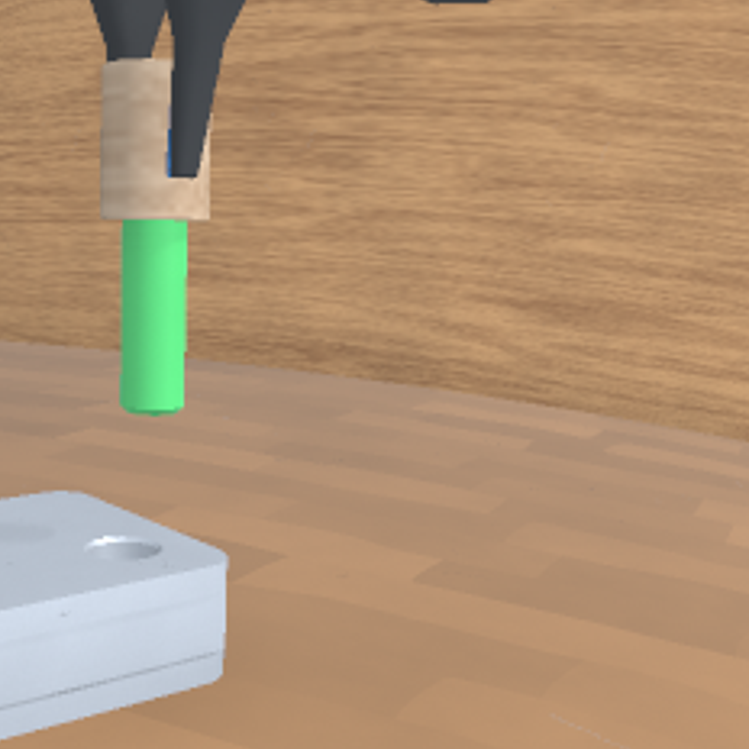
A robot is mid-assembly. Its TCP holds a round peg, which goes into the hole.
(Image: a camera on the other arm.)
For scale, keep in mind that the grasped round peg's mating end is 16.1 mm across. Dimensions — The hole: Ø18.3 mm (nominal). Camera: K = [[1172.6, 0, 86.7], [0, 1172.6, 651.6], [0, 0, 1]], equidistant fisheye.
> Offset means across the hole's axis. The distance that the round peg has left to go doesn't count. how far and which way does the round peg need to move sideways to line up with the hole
7 mm left
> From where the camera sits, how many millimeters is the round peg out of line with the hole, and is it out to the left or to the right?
7 mm, to the right
